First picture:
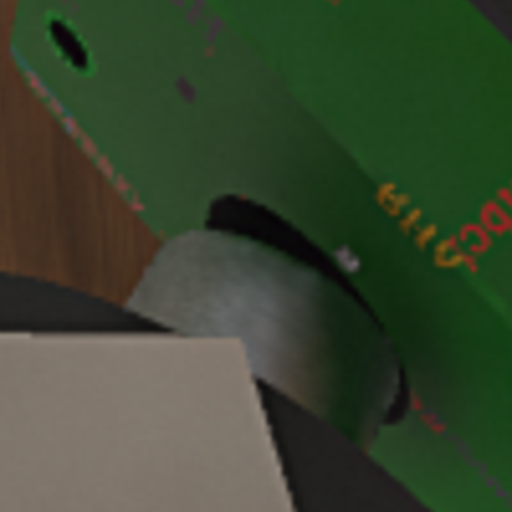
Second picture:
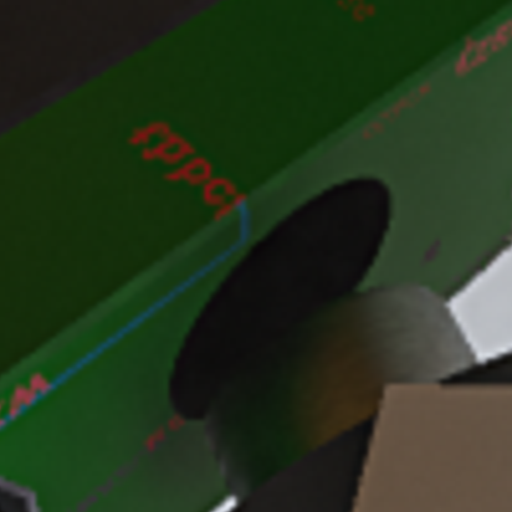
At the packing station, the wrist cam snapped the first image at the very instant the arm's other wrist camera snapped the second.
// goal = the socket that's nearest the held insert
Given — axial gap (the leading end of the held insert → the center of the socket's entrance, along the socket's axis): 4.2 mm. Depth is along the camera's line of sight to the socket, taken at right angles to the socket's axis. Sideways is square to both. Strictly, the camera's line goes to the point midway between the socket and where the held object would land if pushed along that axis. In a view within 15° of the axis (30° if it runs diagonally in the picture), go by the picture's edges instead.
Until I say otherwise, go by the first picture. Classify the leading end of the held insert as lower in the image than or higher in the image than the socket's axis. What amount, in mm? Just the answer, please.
1.2 mm higher
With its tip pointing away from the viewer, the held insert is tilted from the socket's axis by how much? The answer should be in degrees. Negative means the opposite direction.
3
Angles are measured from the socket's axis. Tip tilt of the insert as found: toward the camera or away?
As found, the tip is tilted 3° away from the camera.
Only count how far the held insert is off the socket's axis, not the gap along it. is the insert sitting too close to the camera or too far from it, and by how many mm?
too close to the camera, 6.2 mm
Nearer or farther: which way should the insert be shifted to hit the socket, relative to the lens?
Farther
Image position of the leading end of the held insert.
[278, 311]
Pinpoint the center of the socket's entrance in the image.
[301, 310]
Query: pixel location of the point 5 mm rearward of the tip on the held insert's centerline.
[252, 362]
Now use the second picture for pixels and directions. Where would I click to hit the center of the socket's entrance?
[287, 297]
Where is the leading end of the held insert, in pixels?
[326, 363]
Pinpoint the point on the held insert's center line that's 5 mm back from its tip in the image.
[351, 414]
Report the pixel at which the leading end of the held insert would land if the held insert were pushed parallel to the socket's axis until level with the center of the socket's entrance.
[292, 331]
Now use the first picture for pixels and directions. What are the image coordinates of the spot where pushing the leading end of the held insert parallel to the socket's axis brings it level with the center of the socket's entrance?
[312, 281]
